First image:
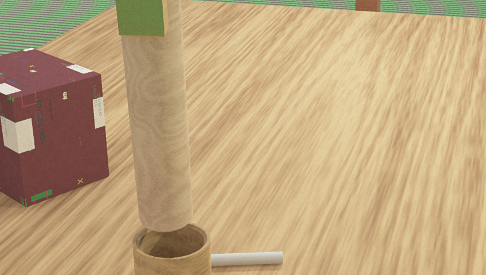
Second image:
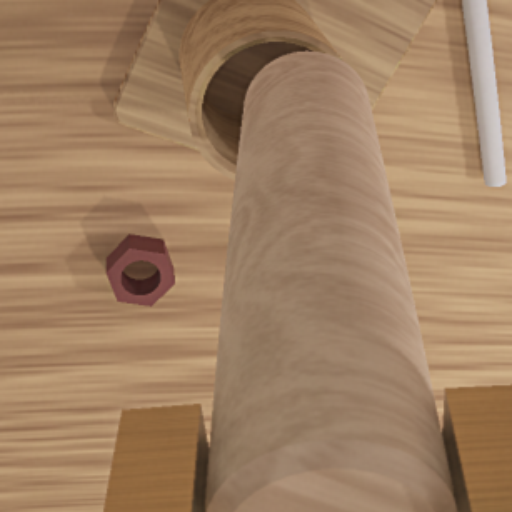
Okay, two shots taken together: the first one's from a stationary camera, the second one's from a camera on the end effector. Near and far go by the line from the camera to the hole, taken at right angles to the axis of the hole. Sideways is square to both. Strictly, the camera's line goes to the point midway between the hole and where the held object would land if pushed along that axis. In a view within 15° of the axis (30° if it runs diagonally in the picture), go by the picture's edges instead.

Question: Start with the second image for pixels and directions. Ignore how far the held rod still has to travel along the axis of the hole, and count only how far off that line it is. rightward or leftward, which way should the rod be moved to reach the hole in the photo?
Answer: leftward
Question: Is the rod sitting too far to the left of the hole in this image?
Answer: No
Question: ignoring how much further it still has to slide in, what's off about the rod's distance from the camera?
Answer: it's too close
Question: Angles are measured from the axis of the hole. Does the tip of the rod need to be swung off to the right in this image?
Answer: No.
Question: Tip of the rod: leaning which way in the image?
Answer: Right
